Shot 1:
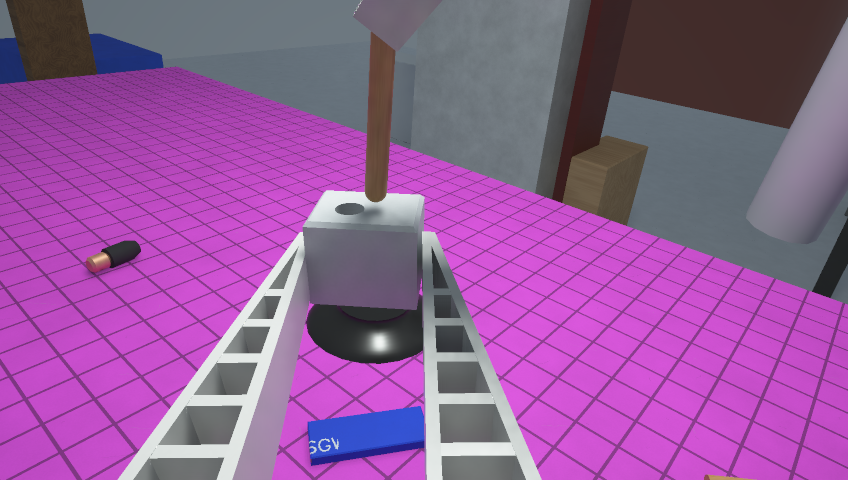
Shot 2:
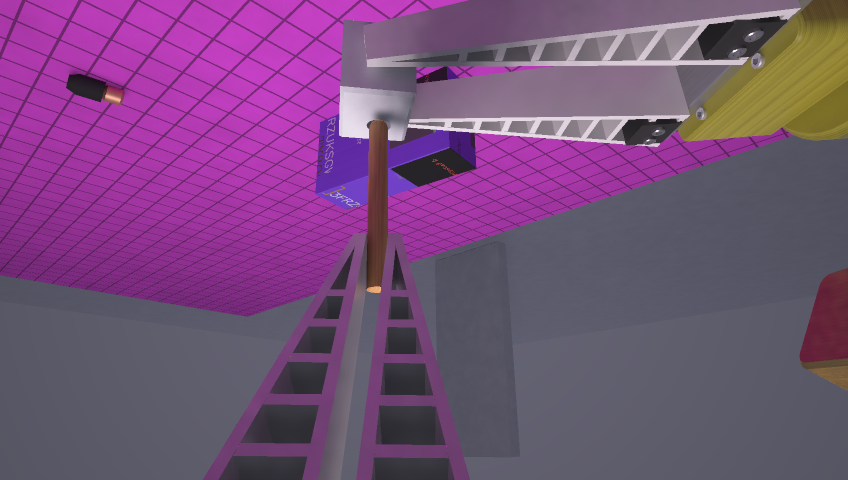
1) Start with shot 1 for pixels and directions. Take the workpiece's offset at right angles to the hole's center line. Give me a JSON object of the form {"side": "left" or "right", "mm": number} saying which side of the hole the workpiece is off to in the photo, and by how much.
{"side": "right", "mm": 7}
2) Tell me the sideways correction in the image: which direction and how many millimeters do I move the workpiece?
Left, 7 mm
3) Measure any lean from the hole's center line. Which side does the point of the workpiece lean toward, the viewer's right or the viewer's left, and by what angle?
The viewer's left, 4°
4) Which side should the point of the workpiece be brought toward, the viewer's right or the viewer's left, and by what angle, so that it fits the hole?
The viewer's right, 4°
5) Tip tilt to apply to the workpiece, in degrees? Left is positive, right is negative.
-4°
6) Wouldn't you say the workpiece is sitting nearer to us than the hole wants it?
Yes
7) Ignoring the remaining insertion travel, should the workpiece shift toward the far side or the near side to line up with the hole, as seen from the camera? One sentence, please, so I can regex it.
It should shift toward the far side.
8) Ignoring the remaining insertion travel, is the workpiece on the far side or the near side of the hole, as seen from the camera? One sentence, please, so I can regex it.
It is on the near side.
